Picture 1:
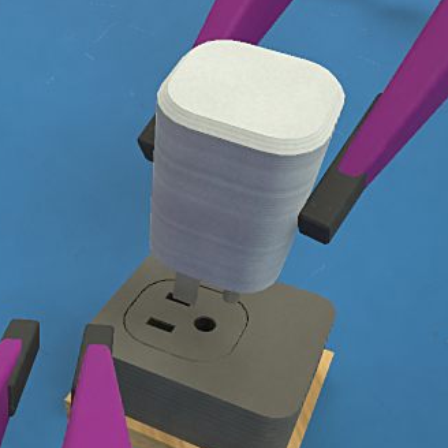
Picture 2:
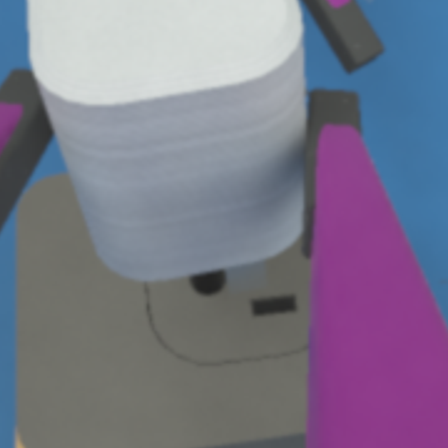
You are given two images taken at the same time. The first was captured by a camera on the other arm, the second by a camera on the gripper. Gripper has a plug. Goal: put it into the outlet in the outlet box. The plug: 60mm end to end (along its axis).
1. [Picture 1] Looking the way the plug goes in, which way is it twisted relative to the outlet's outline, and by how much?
Counterclockwise, 3°
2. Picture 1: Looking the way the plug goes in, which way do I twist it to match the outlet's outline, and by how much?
Clockwise, 3°
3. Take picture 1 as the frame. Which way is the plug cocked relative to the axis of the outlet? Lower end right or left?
left
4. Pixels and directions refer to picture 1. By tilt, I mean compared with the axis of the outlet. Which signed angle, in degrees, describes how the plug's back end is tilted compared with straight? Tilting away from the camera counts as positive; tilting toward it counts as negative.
-12°
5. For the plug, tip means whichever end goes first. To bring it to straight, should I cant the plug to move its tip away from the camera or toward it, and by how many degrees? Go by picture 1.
Tip toward the camera, 12°
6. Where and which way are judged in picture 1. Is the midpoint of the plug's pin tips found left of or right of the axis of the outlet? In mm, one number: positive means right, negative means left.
6.0
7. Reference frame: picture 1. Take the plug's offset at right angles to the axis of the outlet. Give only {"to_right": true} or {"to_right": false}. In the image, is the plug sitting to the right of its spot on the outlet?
{"to_right": true}
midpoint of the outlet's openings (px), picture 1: (186, 317)
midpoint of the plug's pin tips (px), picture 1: (210, 290)
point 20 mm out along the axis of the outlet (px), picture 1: (191, 261)
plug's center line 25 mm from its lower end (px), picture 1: (224, 224)
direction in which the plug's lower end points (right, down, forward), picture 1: [-0.05, 0.55, 0.83]
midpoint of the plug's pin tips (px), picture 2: (211, 261)
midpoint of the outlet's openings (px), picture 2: (240, 274)
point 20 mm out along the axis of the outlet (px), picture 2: (247, 228)
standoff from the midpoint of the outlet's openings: 11.2 mm
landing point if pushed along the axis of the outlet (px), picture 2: (209, 286)
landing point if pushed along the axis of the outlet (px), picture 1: (206, 320)
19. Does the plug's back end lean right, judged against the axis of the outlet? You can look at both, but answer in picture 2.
no
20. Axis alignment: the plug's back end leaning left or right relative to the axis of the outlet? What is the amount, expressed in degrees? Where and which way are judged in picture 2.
8° left
